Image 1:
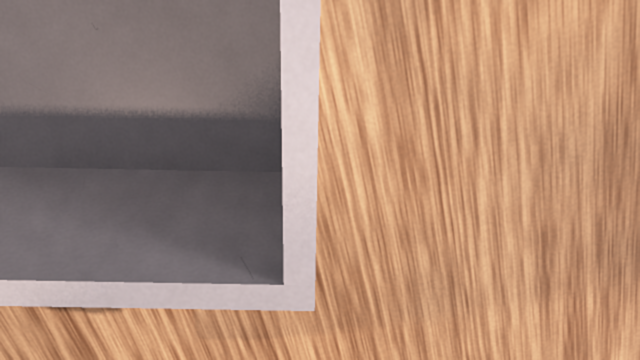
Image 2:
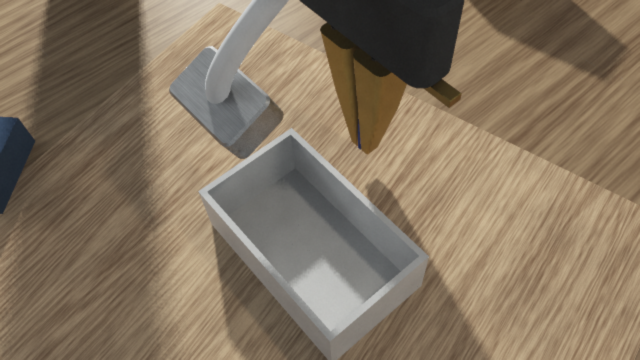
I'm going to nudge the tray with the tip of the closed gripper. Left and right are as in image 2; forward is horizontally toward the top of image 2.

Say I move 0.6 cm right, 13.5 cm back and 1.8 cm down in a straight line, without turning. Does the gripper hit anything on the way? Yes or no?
Yes
